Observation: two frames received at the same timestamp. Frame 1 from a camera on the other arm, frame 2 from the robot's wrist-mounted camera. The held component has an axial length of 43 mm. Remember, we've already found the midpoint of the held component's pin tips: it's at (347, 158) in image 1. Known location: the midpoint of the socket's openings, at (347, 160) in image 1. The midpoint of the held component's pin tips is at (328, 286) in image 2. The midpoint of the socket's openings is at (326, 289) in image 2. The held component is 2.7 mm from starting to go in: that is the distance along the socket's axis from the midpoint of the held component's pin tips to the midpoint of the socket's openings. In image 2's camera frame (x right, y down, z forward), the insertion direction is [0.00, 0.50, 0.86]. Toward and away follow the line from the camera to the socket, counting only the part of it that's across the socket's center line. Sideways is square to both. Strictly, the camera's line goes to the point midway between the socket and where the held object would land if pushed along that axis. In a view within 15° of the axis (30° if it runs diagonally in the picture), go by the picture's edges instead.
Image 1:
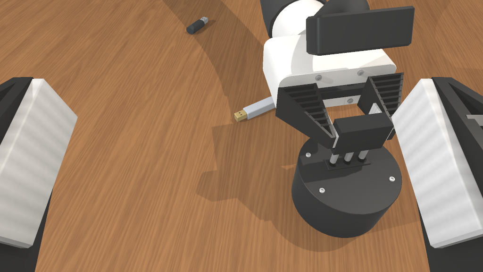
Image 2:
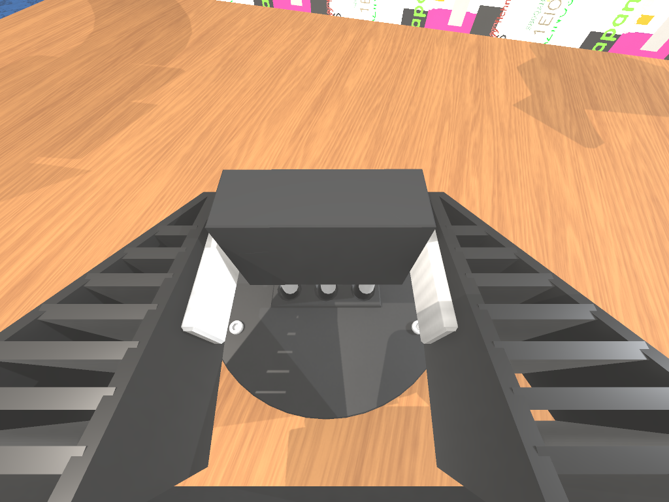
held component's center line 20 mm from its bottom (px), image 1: (354, 143)
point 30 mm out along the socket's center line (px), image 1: (358, 137)
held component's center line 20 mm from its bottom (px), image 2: (326, 257)
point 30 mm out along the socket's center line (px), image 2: (322, 242)
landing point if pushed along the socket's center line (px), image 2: (328, 289)
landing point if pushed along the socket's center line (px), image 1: (346, 160)
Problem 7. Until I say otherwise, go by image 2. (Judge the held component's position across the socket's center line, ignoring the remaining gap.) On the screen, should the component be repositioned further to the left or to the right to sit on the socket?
It should be repositioned further to the left.
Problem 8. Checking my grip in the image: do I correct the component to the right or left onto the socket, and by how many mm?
Left, 0.7 mm
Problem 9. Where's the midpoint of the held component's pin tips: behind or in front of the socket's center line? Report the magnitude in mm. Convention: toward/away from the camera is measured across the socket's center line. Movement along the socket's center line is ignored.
0.2 mm in front
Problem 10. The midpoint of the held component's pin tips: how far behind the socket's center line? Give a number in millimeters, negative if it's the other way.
-0.2
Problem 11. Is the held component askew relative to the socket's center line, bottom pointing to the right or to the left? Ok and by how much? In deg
0 deg
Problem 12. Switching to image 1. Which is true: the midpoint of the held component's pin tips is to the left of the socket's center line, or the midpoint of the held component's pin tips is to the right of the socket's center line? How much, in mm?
0.7 mm left
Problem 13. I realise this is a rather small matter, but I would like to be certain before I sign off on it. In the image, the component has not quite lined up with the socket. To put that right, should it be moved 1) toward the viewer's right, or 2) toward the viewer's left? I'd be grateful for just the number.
1
